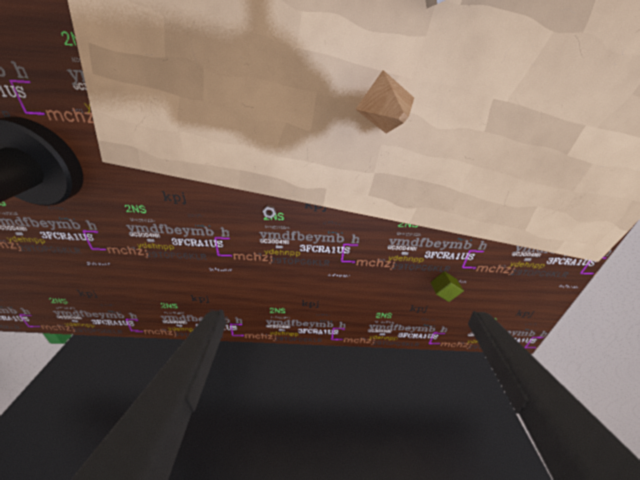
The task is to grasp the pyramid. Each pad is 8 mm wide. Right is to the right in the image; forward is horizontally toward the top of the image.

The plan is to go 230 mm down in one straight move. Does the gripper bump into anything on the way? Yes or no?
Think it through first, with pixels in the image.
Path of the gripper's tip: [347, 316] to [331, 152]
Height above the table: 219 mm to -11 mm
After 219 mm, a finger hits the table at [284, 151].
Answer: Yes
